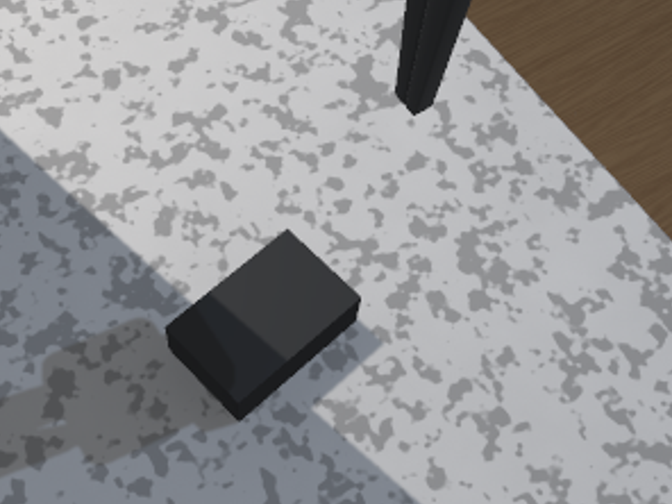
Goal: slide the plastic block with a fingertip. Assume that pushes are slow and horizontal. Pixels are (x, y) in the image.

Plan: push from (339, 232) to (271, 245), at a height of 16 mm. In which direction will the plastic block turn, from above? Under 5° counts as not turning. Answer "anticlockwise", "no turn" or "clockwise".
anticlockwise
